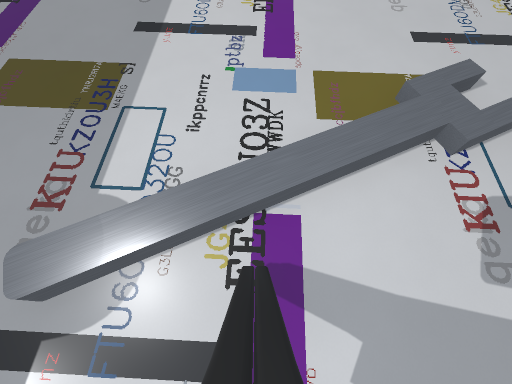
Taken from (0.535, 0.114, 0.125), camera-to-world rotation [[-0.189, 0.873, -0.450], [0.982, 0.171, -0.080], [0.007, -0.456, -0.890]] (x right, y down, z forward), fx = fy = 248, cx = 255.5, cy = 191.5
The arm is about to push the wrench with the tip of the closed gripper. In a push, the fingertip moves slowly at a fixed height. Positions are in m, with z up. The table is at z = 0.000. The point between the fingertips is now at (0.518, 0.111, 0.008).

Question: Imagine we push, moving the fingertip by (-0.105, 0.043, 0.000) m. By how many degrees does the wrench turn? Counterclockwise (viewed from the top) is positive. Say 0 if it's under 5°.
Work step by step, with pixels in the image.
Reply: The push goes from (254, 275) to (354, 117).
In the image, it goes mostly up.
The center of mass is at (323, 157).
The push's line passes through the center of mass.
Pushing up, through the center of mass, slides it with almost no turn.
Answer: 0
